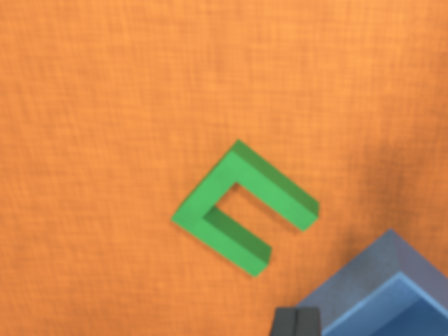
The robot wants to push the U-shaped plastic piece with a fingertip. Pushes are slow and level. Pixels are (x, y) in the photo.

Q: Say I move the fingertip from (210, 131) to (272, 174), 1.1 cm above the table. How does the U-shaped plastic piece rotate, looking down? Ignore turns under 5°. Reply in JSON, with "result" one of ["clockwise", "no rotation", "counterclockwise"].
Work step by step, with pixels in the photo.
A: In the photo, it goes mostly right.
The center of mass is at (240, 205).
The push's line passes above the center of mass.
Pushing right, above the center of mass, turns it clockwise.
Answer: {"result": "clockwise"}
